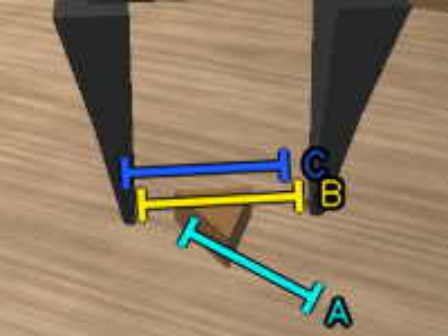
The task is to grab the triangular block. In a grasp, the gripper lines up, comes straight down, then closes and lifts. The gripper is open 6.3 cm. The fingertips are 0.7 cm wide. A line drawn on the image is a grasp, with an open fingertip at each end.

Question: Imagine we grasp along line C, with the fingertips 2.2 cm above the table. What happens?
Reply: The fingers miss it, and close on air.
